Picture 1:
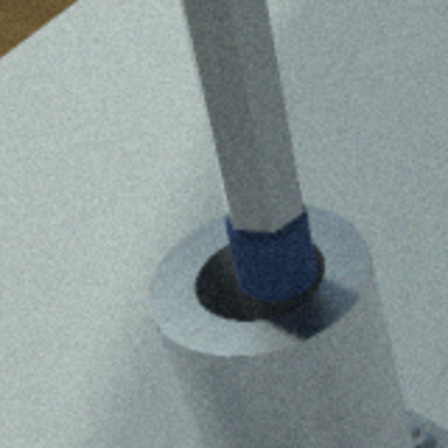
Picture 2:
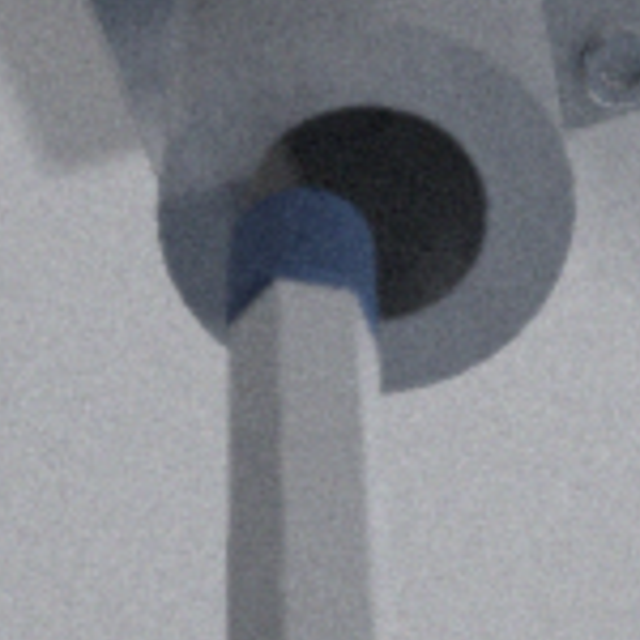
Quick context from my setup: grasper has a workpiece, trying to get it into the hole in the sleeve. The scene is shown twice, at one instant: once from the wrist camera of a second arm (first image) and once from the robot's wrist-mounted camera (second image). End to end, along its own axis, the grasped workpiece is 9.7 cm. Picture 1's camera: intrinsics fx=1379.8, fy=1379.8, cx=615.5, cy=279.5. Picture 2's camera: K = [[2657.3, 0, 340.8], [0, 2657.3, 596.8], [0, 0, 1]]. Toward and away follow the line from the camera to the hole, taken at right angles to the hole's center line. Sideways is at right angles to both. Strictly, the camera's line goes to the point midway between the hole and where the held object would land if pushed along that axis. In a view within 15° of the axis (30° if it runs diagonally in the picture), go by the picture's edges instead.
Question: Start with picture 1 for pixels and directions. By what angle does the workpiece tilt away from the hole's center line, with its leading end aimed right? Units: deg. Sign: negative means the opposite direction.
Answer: -4
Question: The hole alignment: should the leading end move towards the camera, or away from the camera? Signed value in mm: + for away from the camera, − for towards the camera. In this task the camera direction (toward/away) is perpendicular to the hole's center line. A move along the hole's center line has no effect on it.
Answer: 3.4
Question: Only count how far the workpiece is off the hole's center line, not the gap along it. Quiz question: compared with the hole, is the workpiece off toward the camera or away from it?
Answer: Toward it
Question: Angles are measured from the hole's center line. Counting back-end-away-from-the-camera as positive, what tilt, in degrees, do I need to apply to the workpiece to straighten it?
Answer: -2 degrees
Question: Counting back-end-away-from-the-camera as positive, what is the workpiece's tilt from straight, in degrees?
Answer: 2 degrees
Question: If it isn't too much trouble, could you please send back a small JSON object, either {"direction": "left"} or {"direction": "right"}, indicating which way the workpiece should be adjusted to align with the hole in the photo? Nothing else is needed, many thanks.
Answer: {"direction": "left"}
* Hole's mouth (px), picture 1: (260, 275)
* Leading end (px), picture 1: (279, 282)
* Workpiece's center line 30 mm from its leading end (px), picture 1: (228, 32)
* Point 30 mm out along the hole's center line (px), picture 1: (188, 40)
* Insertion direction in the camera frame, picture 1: [0.05, 0.72, 0.69]
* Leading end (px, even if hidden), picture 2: (299, 241)
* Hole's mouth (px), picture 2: (365, 217)
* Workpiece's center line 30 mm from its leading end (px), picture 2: (311, 584)
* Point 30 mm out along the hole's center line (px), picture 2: (378, 517)
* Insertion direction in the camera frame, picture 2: [-0.01, -0.59, 0.81]
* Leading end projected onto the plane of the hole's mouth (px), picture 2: (299, 229)
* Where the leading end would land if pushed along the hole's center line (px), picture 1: (282, 291)
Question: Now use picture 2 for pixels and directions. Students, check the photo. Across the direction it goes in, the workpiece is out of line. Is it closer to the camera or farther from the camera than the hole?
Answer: Farther
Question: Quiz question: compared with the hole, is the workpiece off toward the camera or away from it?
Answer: Away from it
